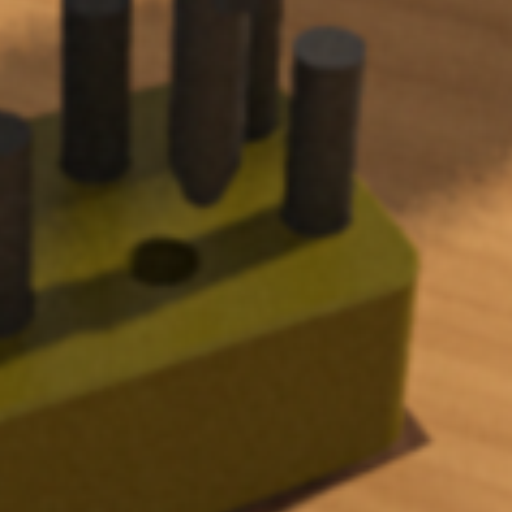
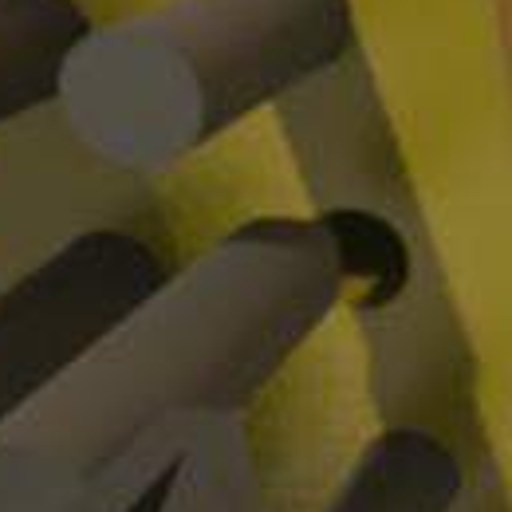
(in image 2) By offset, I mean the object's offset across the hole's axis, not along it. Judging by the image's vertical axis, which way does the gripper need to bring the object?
Down

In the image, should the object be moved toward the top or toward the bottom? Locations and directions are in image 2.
Bottom
